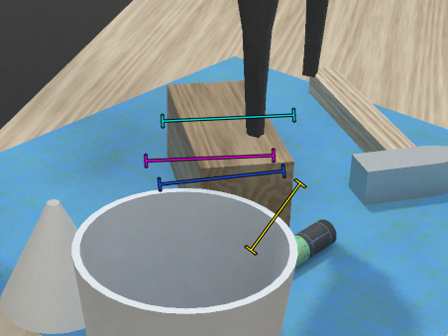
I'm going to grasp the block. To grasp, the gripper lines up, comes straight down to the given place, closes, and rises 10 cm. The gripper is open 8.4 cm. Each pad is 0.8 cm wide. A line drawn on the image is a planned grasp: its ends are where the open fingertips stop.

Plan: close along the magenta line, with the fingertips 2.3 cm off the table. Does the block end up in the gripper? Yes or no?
Yes
